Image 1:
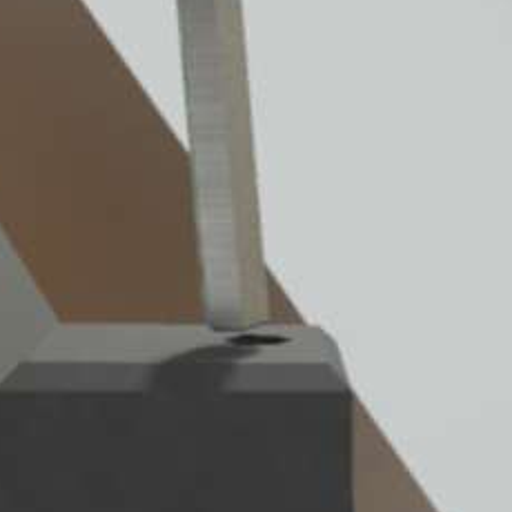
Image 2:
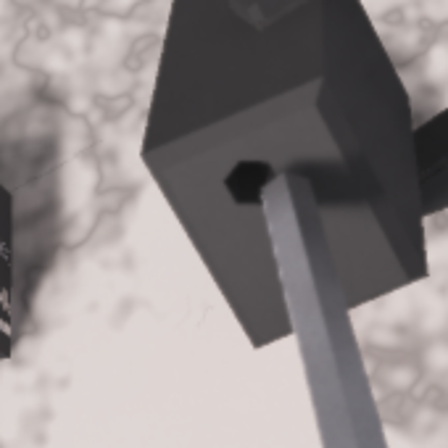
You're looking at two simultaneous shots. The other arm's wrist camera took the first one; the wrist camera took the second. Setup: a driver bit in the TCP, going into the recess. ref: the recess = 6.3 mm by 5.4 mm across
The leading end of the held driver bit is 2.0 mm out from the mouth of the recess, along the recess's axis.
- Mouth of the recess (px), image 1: [257, 339]
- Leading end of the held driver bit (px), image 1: [236, 323]
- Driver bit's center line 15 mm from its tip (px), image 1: [221, 151]
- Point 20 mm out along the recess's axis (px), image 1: [257, 112]
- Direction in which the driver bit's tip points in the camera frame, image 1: [0.09, 1.00, 0.04]
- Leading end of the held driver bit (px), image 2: [286, 193]
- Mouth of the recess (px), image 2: [252, 182]
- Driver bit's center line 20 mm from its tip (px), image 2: [316, 304]
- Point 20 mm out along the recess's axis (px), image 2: [243, 291]
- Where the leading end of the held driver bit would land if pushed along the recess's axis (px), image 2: [286, 183]
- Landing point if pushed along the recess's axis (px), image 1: [236, 346]

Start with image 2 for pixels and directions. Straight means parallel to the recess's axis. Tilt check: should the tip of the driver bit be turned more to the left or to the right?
right

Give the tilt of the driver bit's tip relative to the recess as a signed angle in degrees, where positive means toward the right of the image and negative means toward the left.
-9°

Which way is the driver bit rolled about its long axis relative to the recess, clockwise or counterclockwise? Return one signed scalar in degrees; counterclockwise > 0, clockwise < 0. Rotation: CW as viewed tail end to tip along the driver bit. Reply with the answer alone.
-18
